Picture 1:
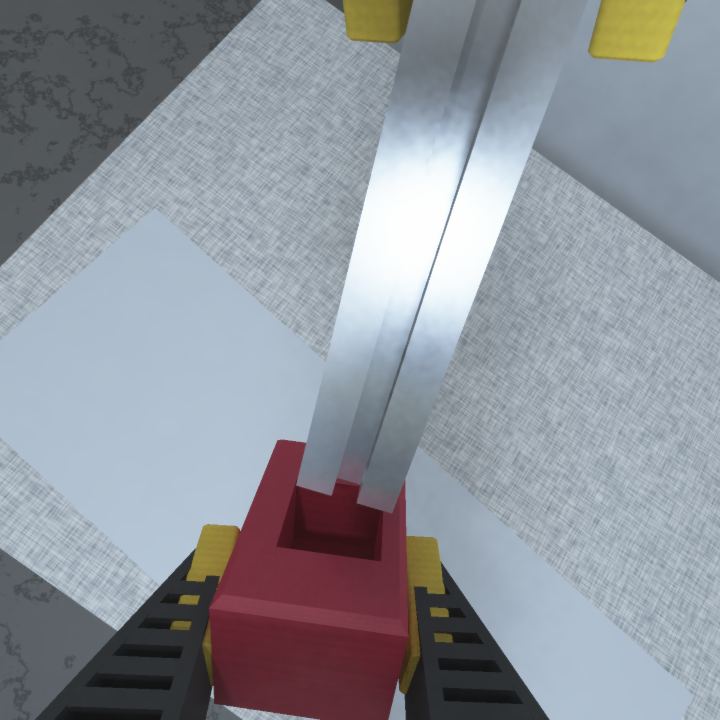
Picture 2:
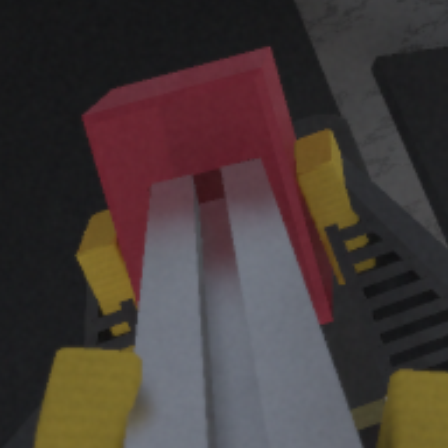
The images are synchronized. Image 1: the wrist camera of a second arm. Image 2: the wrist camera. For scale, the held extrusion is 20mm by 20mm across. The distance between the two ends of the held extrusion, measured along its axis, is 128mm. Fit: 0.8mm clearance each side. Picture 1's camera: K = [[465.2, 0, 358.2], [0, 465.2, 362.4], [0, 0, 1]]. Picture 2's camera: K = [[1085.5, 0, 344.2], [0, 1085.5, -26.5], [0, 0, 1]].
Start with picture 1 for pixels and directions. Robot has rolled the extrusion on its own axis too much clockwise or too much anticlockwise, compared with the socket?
clockwise
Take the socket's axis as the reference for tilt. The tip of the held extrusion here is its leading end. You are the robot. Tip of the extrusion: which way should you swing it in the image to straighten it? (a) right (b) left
a
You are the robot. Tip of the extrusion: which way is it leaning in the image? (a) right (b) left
b
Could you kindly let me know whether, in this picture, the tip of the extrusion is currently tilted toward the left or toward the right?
The tip is tilted toward the left.
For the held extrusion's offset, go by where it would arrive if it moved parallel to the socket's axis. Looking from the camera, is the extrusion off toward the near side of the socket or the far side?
Far side
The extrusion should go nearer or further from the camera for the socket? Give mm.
Nearer, 3.3 mm.
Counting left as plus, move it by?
2.4 mm
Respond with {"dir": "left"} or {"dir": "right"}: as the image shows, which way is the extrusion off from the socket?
{"dir": "right"}
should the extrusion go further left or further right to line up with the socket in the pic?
further left
